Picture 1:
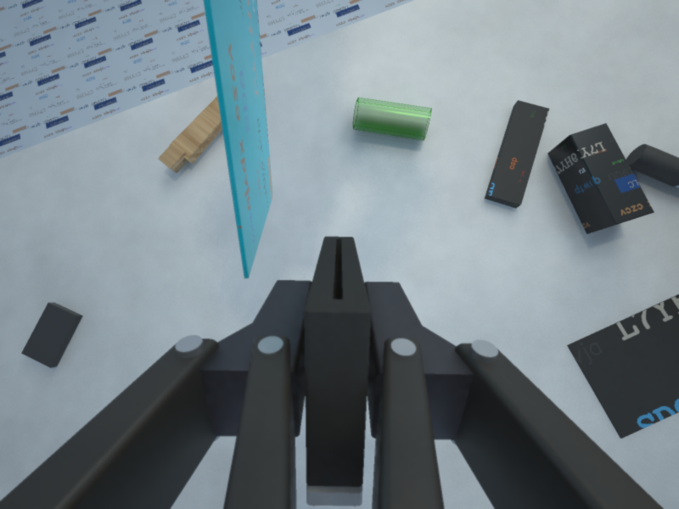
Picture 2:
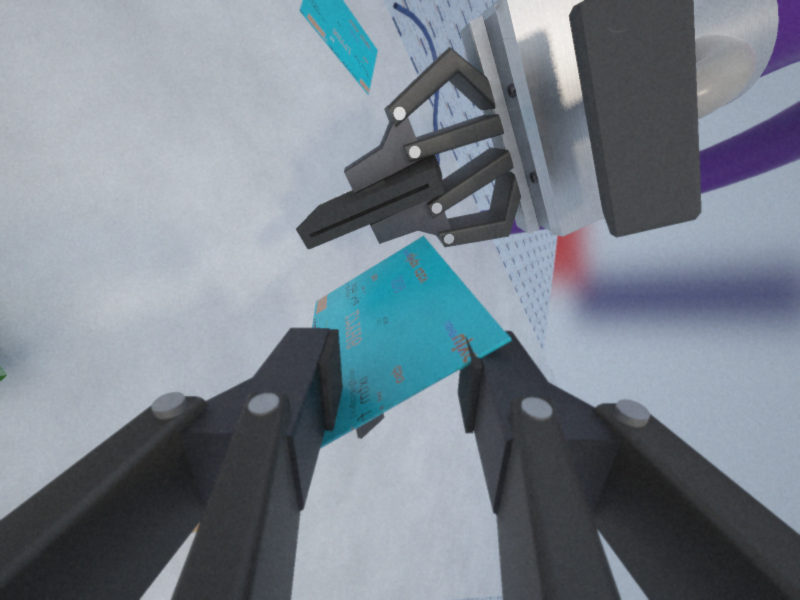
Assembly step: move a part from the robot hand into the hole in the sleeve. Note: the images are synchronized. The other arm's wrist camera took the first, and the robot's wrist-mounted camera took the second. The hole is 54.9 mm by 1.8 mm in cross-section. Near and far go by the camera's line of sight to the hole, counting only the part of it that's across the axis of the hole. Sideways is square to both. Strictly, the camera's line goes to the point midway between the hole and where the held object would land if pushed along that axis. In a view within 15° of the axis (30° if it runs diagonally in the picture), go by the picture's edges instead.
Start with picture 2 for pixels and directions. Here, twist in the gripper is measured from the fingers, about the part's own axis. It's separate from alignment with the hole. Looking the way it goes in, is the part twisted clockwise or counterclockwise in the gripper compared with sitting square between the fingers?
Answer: It's twisted counterclockwise in the gripper.
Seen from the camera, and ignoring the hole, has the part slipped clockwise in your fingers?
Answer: No
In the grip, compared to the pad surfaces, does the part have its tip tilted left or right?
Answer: Left
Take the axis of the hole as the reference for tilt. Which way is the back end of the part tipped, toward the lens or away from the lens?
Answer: Toward the lens
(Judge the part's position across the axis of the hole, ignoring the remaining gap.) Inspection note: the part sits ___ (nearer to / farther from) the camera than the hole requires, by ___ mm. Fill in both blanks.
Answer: Farther from, 20.3 mm
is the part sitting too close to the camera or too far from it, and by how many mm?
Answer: too far from the camera, 20.3 mm
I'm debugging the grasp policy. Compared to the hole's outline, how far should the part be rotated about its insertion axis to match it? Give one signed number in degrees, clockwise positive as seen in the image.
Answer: 6.0°
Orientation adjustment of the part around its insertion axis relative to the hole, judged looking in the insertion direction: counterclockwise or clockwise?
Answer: clockwise
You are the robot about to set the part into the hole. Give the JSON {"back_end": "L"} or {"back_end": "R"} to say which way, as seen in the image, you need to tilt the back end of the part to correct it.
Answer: {"back_end": "L"}
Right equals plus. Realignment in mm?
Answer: -10.4 mm
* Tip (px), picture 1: [262, 226]
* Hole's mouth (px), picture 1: [338, 258]
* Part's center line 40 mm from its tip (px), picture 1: [245, 56]
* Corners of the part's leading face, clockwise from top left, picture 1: [270, 197], [272, 197], [249, 275], [245, 275]
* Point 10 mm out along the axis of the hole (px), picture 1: [339, 220]
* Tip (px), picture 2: [369, 269]
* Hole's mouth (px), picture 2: [366, 211]
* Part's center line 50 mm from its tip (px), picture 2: [381, 324]
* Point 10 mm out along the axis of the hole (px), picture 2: [362, 219]
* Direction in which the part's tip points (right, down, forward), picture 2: [-0.15, -0.40, 0.90]
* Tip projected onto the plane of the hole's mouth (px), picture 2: [371, 262]
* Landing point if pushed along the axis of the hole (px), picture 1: [263, 250]
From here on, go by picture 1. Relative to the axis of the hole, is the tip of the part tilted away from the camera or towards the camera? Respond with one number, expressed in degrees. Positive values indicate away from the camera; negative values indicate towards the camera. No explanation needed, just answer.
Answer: 14.3
